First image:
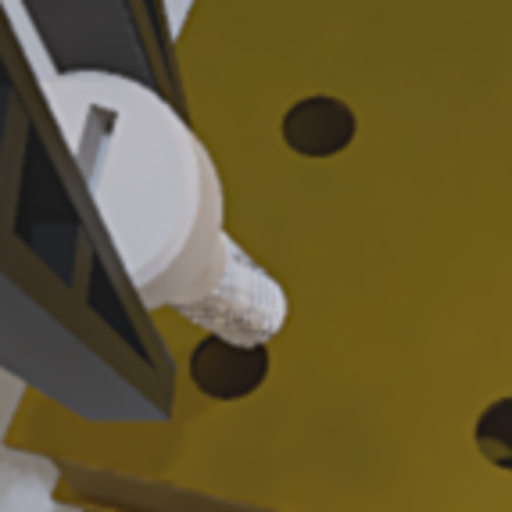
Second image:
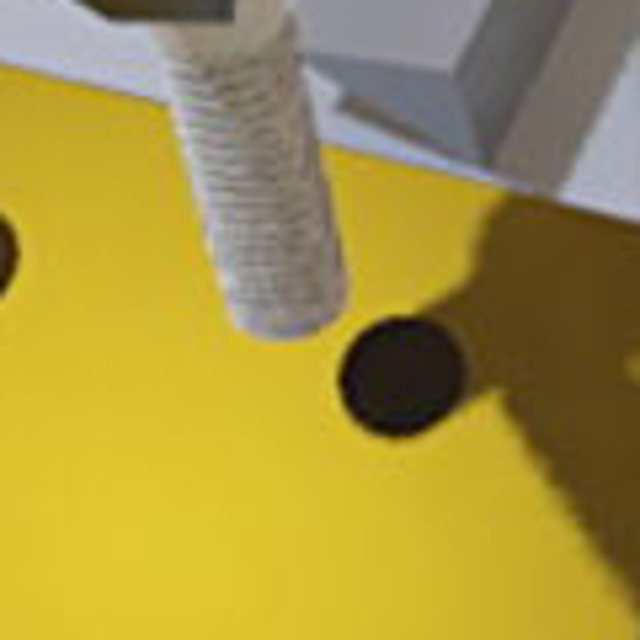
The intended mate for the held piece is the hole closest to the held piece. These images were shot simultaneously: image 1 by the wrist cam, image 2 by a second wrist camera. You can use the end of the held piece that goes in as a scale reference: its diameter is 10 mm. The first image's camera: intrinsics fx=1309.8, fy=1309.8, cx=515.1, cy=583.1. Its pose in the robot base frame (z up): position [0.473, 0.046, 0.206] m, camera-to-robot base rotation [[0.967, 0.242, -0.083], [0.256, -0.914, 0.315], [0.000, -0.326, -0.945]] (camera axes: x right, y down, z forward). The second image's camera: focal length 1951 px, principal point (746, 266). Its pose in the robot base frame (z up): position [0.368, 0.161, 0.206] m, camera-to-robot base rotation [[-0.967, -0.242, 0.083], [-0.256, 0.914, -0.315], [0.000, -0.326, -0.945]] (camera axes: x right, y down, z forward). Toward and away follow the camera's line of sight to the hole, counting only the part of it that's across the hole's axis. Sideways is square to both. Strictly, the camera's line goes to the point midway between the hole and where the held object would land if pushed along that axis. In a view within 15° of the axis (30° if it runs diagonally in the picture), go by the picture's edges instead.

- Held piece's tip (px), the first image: (247, 308)
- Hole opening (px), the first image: (229, 364)
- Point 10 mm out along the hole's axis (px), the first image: (214, 328)
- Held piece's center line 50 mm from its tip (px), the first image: (124, 214)
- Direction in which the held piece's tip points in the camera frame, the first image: [0.02, -0.04, 1.00]
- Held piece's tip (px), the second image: (289, 297)
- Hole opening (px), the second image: (401, 375)
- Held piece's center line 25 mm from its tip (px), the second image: (233, 73)
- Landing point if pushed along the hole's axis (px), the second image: (333, 359)
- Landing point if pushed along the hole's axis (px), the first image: (271, 373)
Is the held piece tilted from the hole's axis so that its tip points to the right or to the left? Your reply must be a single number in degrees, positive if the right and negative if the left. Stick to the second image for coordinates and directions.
-1
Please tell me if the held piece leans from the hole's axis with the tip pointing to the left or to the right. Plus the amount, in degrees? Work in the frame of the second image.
Left, 1 deg
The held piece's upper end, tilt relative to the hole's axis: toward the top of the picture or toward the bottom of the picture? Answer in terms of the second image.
Up
